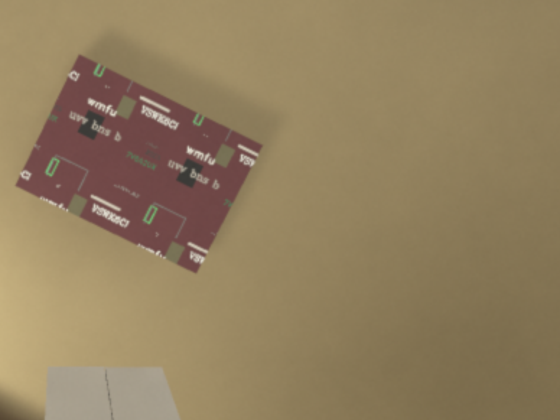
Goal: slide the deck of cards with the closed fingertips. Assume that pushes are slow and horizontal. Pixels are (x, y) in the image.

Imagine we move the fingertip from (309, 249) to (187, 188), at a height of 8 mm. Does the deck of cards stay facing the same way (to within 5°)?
Yes
